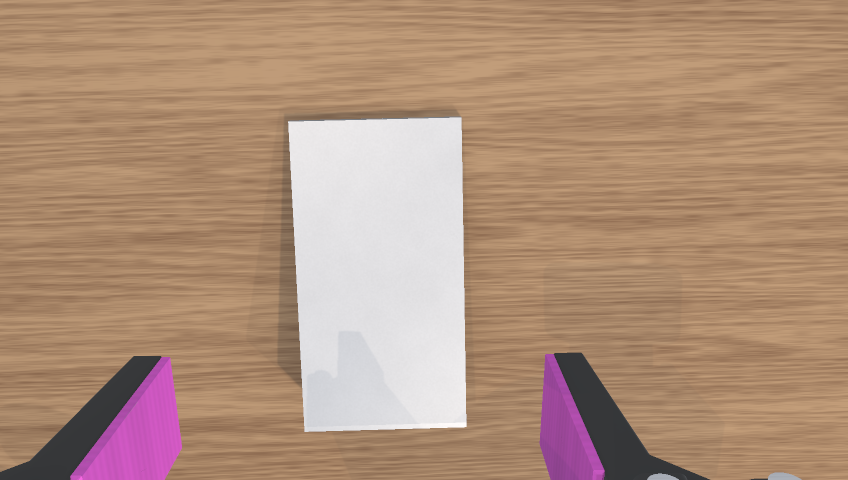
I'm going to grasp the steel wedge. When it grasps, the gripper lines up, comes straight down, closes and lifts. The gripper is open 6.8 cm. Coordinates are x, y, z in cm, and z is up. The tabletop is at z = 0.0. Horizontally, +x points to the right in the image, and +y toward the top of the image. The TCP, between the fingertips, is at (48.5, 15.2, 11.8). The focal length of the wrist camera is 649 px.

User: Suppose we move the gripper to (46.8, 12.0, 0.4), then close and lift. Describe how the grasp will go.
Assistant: A finger hits the steel wedge on the way in.

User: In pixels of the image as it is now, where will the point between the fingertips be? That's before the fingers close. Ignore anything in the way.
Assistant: (339, 307)

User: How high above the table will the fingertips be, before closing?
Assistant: 0.4 cm

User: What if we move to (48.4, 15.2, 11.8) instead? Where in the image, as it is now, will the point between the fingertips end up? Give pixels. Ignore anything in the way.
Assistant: (354, 401)
